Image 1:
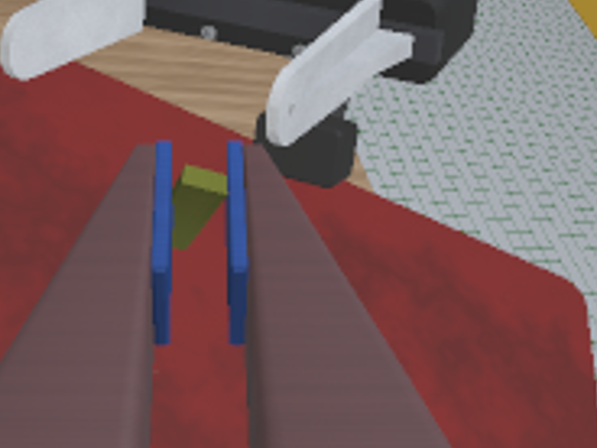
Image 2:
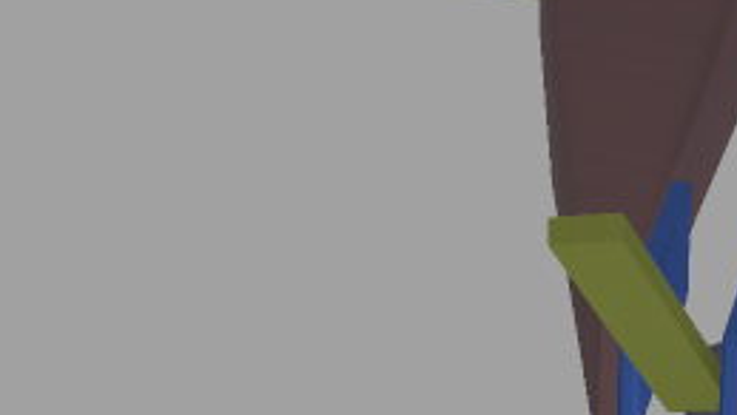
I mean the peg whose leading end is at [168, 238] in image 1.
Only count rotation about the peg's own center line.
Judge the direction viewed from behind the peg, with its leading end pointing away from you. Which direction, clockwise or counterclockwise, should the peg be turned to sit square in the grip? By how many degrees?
13 degrees counterclockwise

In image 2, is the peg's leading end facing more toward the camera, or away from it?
Toward

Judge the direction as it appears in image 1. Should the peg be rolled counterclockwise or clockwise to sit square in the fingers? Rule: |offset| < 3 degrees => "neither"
Counterclockwise
